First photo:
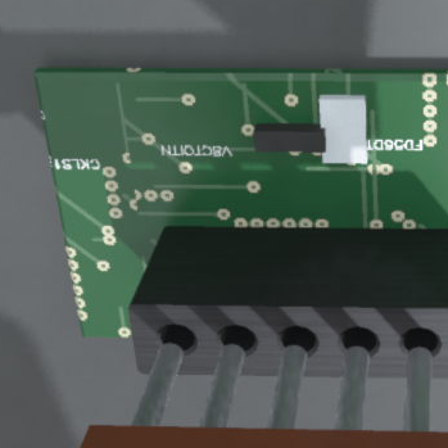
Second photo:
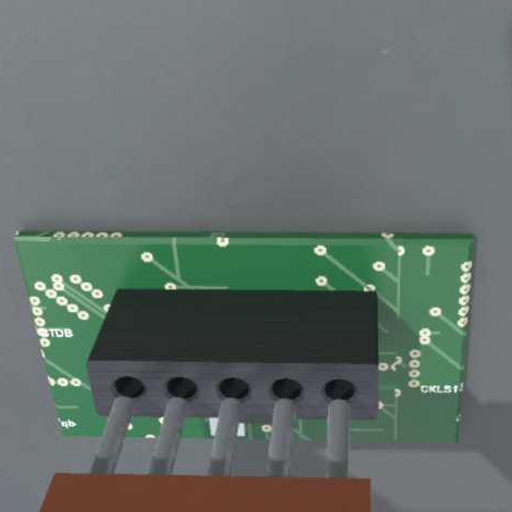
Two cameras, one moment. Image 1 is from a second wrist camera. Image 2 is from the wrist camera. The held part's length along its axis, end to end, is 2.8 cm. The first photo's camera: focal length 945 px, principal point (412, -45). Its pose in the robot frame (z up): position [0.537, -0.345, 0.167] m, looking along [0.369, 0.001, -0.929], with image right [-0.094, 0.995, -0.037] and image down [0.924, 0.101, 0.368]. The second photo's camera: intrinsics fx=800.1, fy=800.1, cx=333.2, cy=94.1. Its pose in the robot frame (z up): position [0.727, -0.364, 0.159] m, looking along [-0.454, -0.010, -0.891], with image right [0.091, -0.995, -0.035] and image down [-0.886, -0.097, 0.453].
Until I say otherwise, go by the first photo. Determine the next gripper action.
It's lined up and straight, so guide it straight in.
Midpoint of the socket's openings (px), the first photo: (297, 342)
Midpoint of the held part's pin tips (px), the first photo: (294, 354)
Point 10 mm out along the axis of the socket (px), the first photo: (285, 404)
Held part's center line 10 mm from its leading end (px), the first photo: (281, 419)
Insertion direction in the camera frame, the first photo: [0.04, -0.37, 0.93]
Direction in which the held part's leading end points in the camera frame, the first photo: [0.04, -0.37, 0.93]
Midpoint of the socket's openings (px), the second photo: (233, 391)
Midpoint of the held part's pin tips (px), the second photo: (231, 405)
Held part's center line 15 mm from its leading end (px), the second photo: (214, 496)
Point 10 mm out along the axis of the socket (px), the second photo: (223, 447)
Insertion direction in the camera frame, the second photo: [0.04, -0.45, 0.89]
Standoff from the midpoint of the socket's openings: 2.5 mm
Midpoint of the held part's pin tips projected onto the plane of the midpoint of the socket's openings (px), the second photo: (233, 392)
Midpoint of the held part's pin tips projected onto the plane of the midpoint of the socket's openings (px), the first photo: (297, 340)
